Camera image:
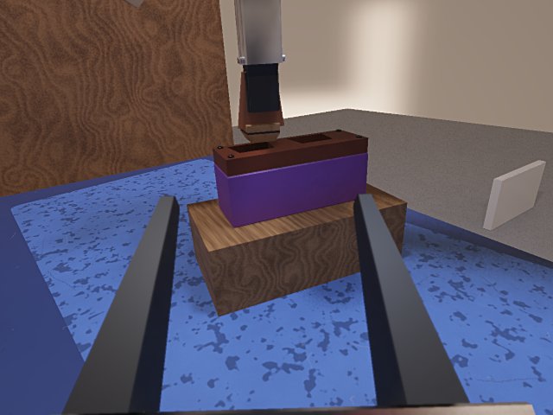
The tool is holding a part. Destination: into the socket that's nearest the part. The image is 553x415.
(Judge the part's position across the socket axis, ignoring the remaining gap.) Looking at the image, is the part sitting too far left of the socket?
No
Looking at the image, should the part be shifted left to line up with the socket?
Yes
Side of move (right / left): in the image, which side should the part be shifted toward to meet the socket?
Left
